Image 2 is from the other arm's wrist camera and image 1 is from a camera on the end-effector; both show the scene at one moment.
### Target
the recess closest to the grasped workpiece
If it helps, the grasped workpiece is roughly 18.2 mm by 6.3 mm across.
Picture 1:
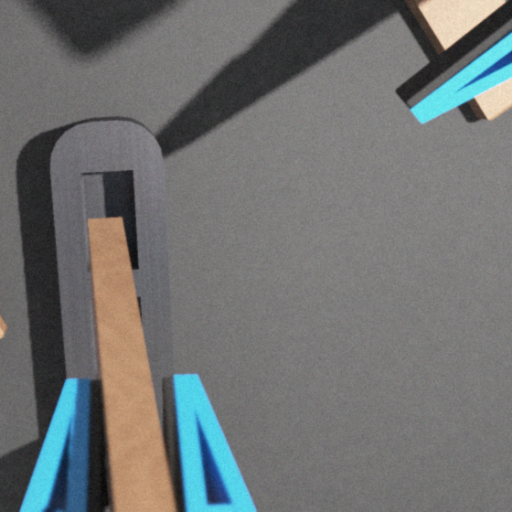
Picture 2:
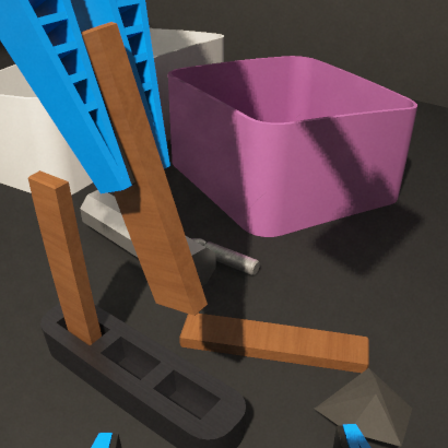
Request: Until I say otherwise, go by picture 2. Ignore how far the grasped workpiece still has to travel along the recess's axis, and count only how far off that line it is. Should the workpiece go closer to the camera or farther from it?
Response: Farther
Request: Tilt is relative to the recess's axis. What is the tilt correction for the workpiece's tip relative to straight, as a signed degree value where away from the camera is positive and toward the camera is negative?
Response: +8°
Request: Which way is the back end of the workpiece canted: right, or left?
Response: It's canted left.
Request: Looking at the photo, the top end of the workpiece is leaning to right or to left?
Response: left
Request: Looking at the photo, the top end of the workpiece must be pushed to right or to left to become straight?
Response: right
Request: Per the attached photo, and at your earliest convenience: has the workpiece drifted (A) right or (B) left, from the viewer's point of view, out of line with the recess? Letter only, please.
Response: A
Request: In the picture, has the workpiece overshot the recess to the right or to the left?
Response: It has overshot to the right.
